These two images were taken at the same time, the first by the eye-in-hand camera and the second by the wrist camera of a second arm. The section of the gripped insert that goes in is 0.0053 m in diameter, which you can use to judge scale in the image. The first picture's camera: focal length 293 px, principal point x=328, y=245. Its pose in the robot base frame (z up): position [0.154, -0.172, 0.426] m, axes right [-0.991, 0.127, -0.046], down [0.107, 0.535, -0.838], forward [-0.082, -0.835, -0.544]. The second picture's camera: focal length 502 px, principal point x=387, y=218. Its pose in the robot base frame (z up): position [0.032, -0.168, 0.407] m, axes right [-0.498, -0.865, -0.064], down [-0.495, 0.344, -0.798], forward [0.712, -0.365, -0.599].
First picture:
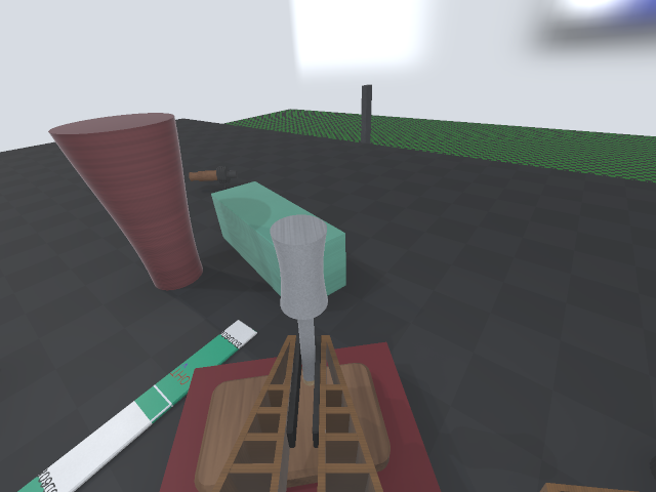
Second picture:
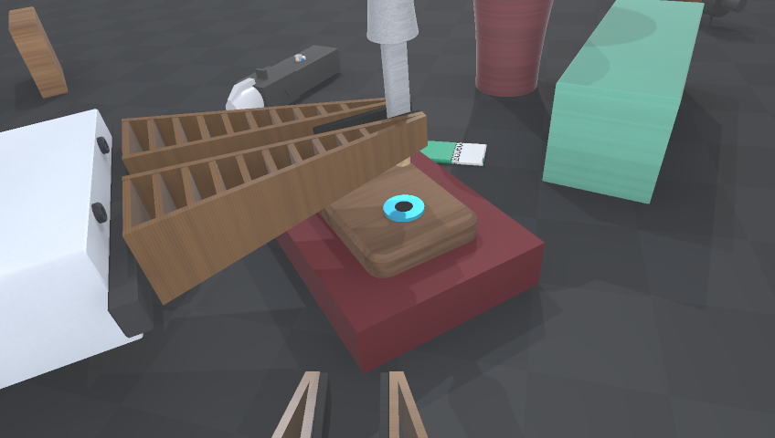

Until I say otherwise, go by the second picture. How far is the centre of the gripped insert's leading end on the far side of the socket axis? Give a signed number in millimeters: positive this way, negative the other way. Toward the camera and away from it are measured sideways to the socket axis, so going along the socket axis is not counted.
+10

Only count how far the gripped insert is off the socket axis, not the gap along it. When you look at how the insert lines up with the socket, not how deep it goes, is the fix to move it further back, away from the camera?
No

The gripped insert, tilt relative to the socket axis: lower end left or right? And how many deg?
1 degree right

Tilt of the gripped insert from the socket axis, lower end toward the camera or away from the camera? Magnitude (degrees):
3 degrees away

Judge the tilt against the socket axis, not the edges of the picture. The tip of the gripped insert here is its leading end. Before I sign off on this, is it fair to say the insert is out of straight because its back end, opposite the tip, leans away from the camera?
No
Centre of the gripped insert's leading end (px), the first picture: x=310, y=379
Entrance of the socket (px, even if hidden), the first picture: x=334, y=404
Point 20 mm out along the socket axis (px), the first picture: x=332, y=374
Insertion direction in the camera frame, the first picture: [0.05, 0.84, 0.54]
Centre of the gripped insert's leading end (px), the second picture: x=402, y=162
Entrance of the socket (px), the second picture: x=403, y=206
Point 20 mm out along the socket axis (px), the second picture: x=400, y=152
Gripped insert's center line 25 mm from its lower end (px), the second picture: x=397, y=92
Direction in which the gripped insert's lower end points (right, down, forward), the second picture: [0.08, 0.77, 0.64]
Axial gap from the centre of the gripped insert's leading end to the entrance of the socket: 11 mm
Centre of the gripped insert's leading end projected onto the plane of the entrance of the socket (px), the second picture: x=404, y=190
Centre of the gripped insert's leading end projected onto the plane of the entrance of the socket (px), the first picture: x=312, y=395
